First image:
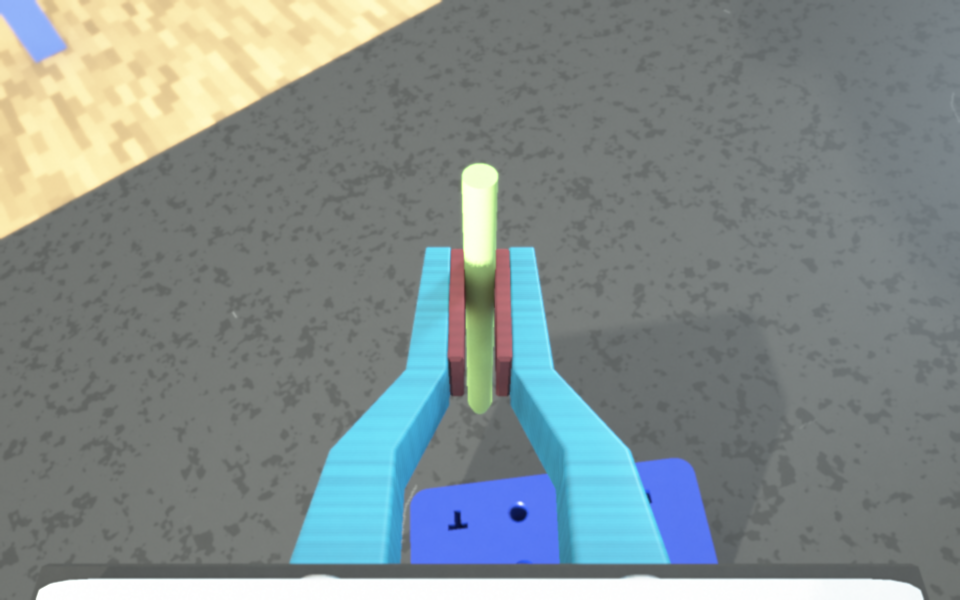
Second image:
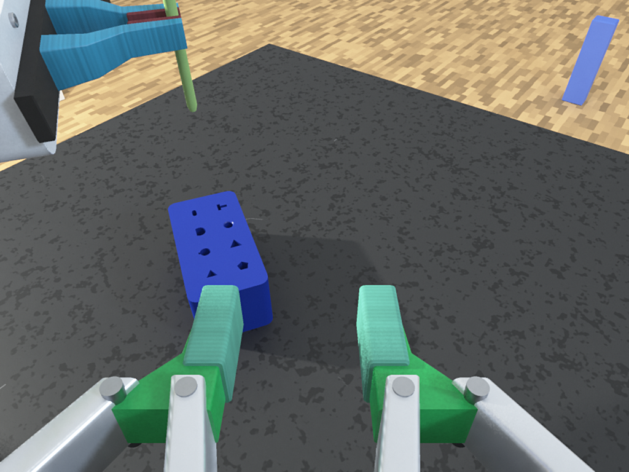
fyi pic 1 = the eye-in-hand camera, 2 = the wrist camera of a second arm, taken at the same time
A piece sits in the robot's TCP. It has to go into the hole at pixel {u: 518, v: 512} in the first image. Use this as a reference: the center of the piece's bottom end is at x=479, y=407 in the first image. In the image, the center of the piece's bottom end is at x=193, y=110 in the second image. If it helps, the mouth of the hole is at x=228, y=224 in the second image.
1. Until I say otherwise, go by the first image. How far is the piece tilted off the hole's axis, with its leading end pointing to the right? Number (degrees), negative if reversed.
-8
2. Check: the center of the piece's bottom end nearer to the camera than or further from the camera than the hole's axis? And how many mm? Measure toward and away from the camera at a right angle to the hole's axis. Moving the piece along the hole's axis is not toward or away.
nearer, 6.4 mm
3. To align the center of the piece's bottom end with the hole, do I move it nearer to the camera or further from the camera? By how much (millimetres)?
further, 6.4 mm
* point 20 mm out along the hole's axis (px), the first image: x=510, y=486
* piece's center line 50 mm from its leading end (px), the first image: x=479, y=258
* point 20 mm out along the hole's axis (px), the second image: x=223, y=199
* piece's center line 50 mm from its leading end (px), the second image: x=171, y=10
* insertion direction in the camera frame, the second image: [0.01, 0.72, 0.69]
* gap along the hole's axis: 79.1 mm
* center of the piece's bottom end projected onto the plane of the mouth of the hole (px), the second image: x=217, y=226
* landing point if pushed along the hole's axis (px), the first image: x=518, y=534
